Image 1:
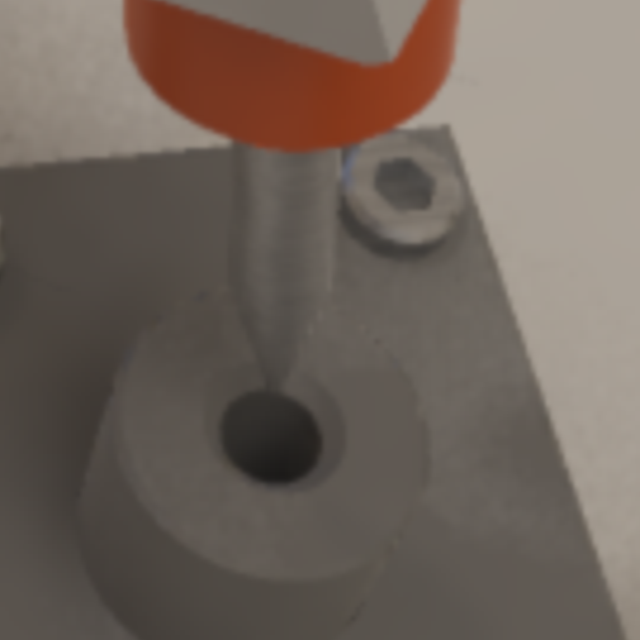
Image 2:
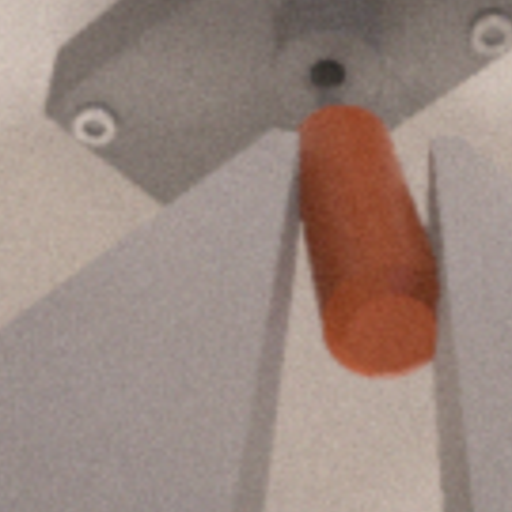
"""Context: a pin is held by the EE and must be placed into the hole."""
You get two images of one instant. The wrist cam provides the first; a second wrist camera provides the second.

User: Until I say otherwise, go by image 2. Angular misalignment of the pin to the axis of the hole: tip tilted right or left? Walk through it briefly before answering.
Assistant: Tip at (323, 91)
50 mm back along its center line: (375, 278)
If it were straight, that would be at (335, 375)
The difference has a component of 43.3 px right
At about 9.88 px/mm, that's 43.3 / 9.88 = 4.4 mm
Its back end leans asin(4.4 / 50) = 5° that way, so its tip points left
Final answer: left

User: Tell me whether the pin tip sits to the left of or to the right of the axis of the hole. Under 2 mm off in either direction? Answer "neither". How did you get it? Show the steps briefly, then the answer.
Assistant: Tip at (323, 91), hole at (327, 78)
Gap along the axis ≈ 3.8 mm
Pushed straight in, it lands at (322, 74)
Its miss has a component of 4.8 px left
Scale that way ≈ 7.48 px/mm
Offset = 4.8 / 7.48 = 0.6 mm
Final answer: neither

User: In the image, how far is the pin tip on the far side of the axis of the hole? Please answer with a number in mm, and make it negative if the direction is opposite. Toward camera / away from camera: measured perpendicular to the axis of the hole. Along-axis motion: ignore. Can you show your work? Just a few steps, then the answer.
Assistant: Image 2: tip at (323, 91), hole at (327, 78)
Image 1: tip at (275, 387), hole at (275, 426)
Let g be the gap along the axis, d the offset away from image 2's camera, and s the offset to the right in image 2
s ≈ -0.6 mm
In image 2 it looks 1.7 mm out along the axis: 0.58 g + 0.81 d = 1.7
In image 1 it looks -0.7 mm across the axis (right is positive): 1.0 d + 0.02 s = -0.7
Solving: g = 3.9 mm, d = -0.7 mm
Final answer: -0.7

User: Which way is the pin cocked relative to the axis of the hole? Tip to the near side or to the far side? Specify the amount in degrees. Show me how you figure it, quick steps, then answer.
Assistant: Tip at (323, 91)
50 mm back along its center line: (375, 278)
If it were straight, that would be at (335, 375)
The difference has a component of 82.9 px to the near side
At about 6.81 px/mm, that's 82.9 / 6.81 = 12.2 mm
Its back end leans asin(12.2 / 50) = 14° that way, so its tip points to the far side
Final answer: 14° to the far side
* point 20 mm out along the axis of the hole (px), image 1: (391, 166)
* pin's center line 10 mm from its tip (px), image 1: (282, 222)
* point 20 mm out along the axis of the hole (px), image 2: (332, 173)
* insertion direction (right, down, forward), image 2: [-0.04, -0.65, 0.76]
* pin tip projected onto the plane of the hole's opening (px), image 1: (256, 430)

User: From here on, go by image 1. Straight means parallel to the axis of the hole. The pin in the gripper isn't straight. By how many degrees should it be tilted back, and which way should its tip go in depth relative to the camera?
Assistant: 6°, tip away from the camera

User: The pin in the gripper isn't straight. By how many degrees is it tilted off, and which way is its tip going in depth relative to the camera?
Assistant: 6°, tip toward the camera
